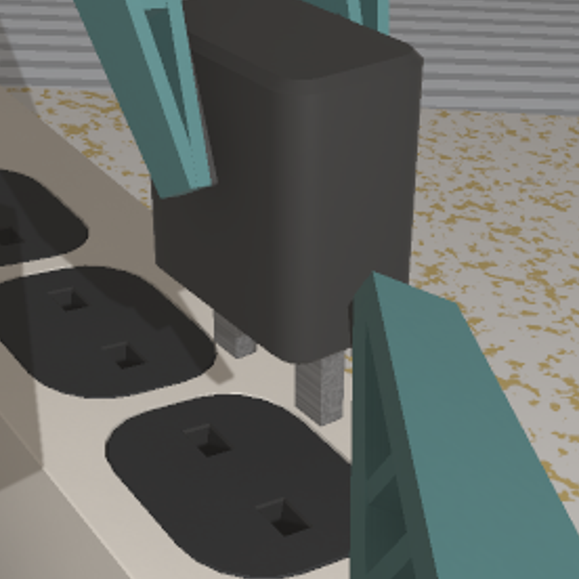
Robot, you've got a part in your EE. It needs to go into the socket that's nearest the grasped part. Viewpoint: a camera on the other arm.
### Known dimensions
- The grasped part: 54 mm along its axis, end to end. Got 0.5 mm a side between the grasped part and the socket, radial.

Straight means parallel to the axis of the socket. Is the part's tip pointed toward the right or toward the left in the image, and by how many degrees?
Toward the right, 7°

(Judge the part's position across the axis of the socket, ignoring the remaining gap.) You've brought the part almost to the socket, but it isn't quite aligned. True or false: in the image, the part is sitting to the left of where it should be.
False
